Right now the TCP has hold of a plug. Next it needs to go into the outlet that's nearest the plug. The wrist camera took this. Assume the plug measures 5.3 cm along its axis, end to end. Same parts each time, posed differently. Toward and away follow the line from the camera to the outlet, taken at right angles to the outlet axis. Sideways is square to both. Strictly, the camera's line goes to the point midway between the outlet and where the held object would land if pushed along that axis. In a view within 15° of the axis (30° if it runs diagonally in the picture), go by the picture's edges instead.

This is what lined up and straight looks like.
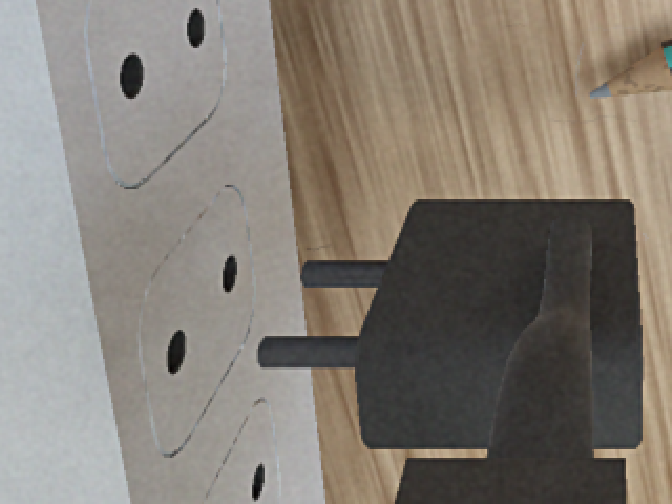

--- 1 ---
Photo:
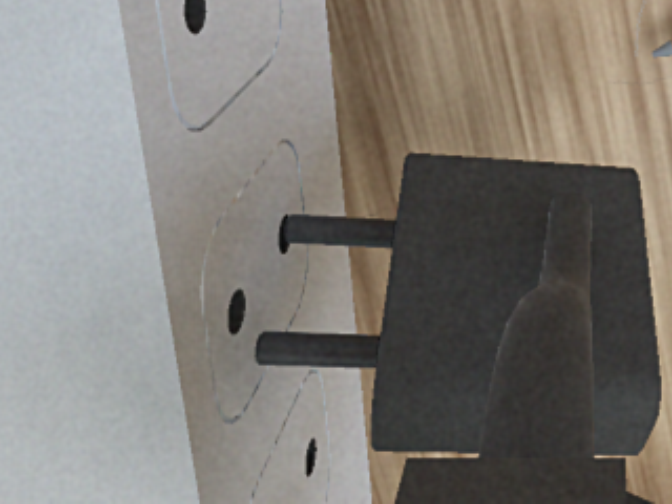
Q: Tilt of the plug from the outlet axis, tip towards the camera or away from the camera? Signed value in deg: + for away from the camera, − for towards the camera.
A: -10
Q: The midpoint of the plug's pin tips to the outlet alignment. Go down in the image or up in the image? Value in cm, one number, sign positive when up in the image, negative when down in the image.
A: 0.20
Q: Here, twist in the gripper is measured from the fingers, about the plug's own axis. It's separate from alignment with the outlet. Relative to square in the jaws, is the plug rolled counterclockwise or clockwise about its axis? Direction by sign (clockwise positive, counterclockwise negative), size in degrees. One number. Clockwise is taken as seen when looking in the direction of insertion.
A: -25
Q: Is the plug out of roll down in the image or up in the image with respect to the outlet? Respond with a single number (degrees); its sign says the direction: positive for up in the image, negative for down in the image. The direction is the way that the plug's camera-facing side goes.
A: -24
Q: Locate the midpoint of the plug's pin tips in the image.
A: (272, 284)
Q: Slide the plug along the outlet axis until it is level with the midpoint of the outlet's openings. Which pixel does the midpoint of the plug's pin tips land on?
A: (264, 284)

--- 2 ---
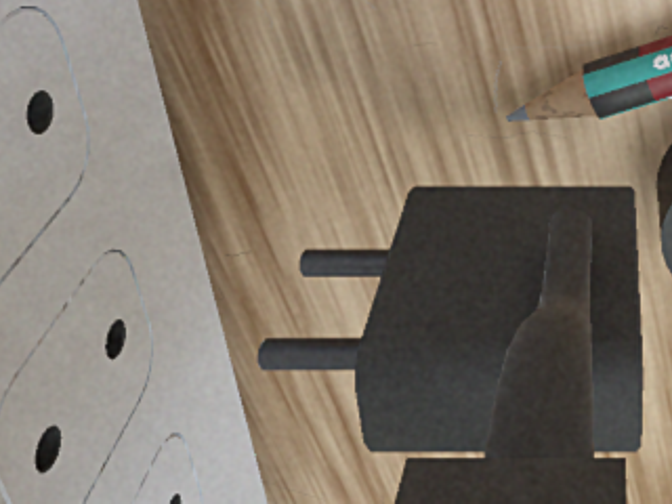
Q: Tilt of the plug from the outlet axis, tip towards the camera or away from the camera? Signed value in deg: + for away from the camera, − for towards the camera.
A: 0
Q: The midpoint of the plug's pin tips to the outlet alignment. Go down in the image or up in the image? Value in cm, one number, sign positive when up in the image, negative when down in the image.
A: -1.17
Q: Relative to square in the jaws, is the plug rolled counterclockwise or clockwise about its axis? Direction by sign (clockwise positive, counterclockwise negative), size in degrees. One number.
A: -8
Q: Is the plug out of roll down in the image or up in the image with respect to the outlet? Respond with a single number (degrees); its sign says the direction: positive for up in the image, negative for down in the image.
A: 2
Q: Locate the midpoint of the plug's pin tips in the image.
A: (283, 305)
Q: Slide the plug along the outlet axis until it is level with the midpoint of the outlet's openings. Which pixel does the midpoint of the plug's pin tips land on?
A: (104, 305)

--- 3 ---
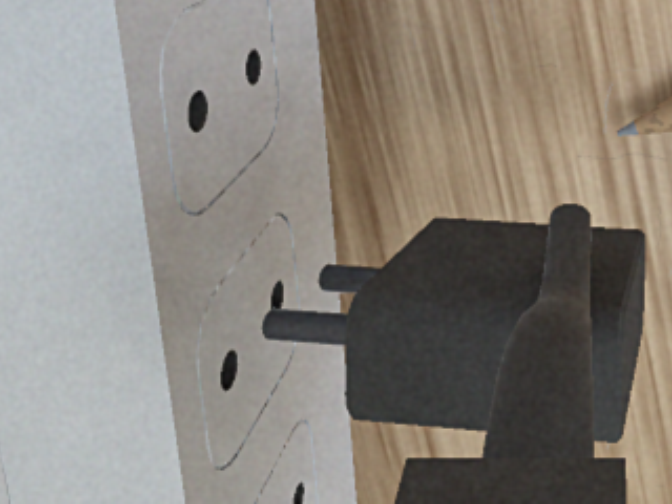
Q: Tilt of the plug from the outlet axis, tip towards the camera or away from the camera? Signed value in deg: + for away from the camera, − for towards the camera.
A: 4
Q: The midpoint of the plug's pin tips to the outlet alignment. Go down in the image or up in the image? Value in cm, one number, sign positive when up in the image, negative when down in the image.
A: -0.51
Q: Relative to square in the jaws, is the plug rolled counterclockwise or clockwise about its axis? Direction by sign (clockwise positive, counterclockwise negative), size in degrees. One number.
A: 14
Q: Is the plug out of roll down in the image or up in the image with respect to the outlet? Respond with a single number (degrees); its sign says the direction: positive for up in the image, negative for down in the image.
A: 11
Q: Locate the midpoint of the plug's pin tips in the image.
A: (296, 298)
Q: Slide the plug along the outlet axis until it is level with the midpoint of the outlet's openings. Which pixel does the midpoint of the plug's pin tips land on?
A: (246, 297)

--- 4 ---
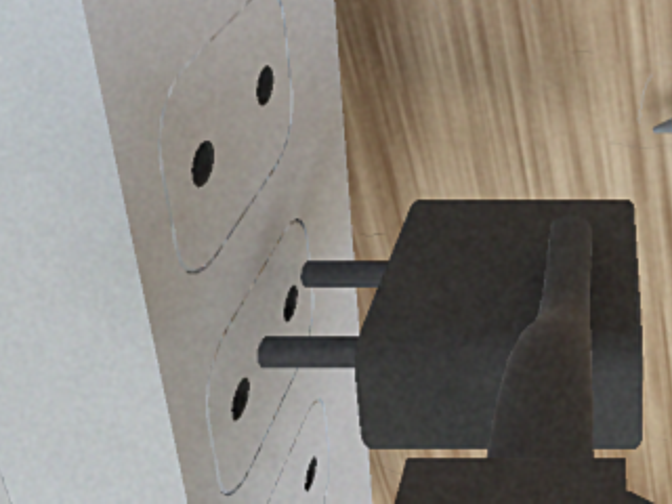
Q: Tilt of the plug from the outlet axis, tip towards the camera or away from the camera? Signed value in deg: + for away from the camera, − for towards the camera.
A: 0
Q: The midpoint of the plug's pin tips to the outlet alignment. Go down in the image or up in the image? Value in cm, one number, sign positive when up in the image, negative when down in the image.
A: -0.56
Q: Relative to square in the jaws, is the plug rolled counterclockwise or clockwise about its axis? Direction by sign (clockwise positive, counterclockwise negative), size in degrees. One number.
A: 0
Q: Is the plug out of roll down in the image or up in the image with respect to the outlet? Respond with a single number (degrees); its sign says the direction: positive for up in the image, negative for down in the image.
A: 9
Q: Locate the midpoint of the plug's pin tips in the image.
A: (284, 310)
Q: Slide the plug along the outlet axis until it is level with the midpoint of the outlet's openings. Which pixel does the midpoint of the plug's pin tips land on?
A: (262, 308)

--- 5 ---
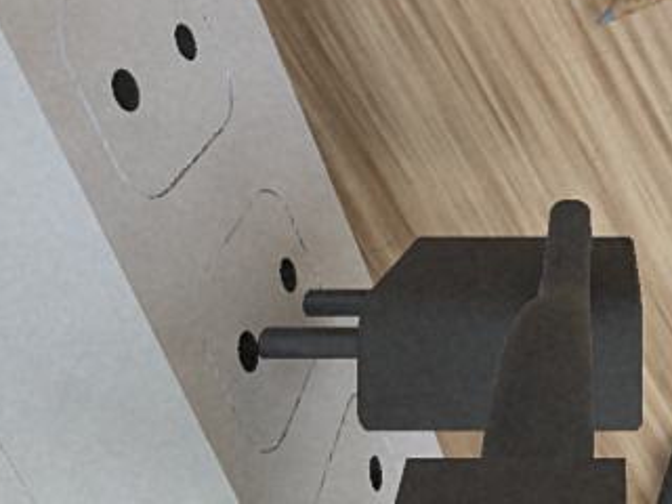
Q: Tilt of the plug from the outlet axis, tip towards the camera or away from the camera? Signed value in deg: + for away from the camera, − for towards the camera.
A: -6
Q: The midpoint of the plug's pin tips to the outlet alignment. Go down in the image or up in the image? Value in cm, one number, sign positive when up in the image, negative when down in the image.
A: 0.21
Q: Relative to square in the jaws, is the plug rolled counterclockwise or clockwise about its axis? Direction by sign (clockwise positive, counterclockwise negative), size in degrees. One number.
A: 19
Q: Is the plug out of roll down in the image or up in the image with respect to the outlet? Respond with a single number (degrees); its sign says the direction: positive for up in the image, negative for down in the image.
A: 19
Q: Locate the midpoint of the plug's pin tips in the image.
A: (285, 321)
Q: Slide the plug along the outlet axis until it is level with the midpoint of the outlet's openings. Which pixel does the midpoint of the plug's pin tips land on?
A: (271, 325)

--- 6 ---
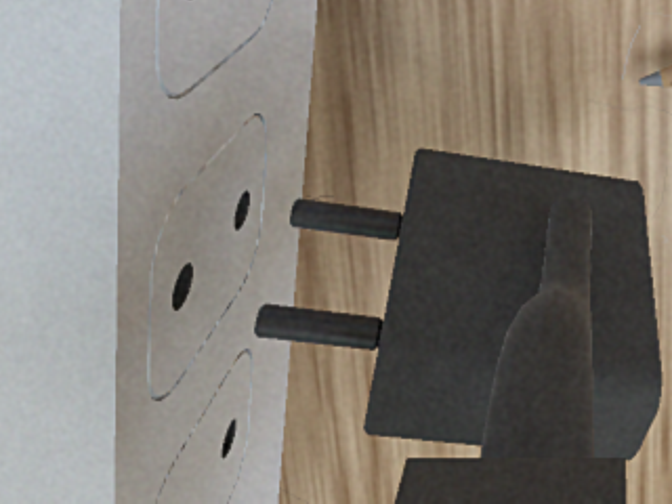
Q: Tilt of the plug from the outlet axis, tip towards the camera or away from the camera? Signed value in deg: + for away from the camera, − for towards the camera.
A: -8
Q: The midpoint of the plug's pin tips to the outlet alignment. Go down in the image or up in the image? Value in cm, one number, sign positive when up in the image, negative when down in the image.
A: 0.10
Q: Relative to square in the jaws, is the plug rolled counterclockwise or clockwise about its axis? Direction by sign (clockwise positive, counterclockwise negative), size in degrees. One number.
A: -18
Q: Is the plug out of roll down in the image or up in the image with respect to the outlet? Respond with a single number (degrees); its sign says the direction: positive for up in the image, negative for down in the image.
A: -17
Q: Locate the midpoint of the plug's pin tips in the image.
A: (275, 262)
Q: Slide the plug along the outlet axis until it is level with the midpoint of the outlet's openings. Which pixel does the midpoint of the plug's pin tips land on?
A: (224, 254)

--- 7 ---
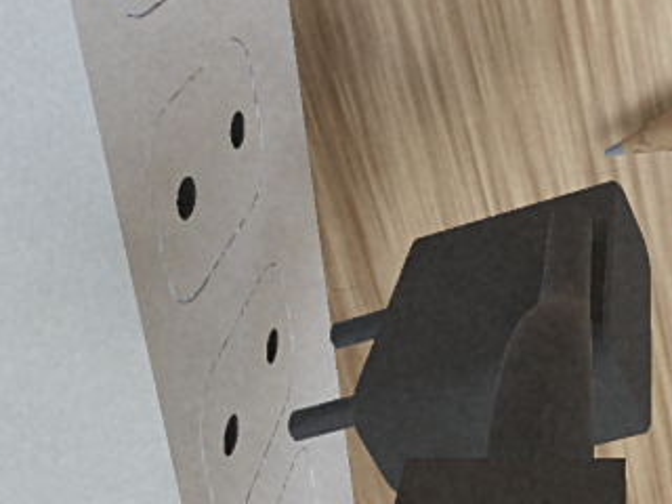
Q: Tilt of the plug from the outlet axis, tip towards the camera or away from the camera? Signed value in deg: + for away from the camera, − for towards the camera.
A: 16
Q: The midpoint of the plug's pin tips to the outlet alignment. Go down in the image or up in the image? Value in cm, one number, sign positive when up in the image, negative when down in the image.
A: -0.12
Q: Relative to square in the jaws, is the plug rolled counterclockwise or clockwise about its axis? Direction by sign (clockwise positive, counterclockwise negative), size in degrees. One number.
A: -4
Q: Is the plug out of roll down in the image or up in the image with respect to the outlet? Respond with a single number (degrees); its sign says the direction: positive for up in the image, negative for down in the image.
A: 0
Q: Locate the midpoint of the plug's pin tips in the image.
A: (315, 378)
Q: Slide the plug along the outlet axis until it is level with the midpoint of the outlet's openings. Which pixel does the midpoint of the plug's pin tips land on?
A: (247, 379)
